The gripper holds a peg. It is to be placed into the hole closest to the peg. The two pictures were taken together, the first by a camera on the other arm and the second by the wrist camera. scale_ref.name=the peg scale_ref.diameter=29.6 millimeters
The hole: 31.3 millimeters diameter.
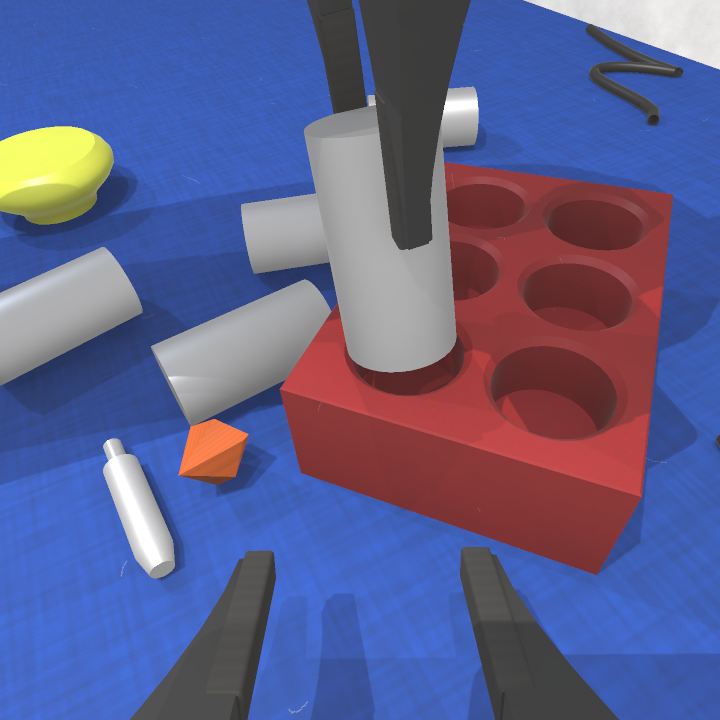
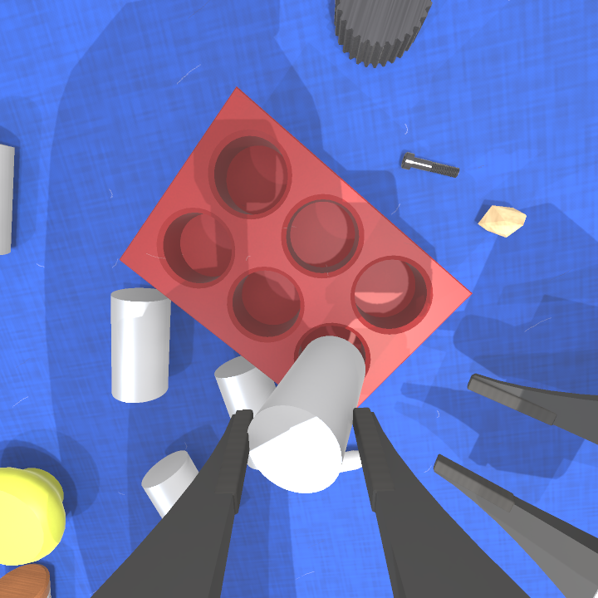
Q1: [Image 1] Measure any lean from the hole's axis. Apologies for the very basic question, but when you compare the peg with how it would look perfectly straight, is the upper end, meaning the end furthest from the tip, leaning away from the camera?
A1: Yes
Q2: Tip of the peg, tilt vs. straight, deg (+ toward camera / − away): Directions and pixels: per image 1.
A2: 12.3°
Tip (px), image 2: x=332, y=366
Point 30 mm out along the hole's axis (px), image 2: x=334, y=391
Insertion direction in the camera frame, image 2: [0.07, -0.23, 0.97]
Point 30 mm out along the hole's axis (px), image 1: x=407, y=258
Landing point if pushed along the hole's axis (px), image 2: x=332, y=363
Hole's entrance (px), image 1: x=407, y=347
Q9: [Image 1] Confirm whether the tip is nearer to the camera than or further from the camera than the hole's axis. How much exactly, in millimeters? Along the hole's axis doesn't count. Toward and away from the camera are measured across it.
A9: 0.8 mm nearer
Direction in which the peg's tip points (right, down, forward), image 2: [0.30, -0.24, 0.92]
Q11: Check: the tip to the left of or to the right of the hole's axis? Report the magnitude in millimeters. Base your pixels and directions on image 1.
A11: 1.8 mm left
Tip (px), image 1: x=401, y=340
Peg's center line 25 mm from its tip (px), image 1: x=389, y=255
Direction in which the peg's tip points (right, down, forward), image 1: [0.15, 0.82, 0.55]
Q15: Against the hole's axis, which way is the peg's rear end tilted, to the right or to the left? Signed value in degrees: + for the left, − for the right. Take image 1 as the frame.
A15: 5.9
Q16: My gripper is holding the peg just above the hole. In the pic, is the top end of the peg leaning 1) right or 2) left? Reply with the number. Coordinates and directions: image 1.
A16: 2
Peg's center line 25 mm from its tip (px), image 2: x=318, y=395
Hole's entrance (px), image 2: x=331, y=359
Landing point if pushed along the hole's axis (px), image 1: x=401, y=349
